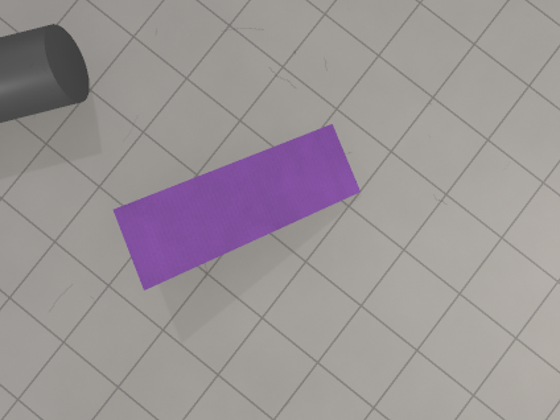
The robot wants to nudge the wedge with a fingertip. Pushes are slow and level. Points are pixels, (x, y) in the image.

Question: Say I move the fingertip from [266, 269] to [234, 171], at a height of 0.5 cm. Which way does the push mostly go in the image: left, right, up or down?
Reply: up

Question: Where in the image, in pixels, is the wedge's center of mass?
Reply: [219, 210]

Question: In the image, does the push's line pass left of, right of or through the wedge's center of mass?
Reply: Right of it

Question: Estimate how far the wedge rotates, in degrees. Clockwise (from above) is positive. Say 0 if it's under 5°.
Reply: -42
